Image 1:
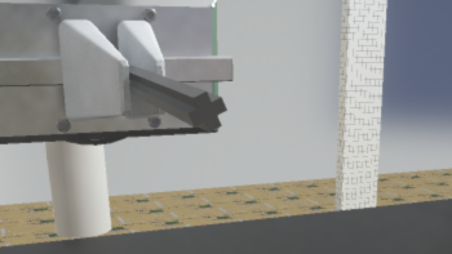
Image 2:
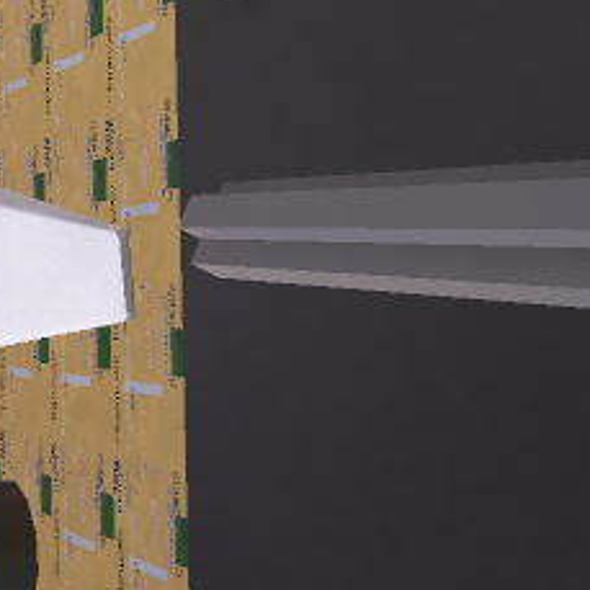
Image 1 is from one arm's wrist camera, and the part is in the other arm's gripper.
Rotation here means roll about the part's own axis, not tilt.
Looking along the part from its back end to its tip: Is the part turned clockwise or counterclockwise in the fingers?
Clockwise
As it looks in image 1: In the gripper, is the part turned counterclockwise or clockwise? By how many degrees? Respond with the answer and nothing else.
23° counterclockwise
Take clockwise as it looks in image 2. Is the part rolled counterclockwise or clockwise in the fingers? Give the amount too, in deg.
23° clockwise
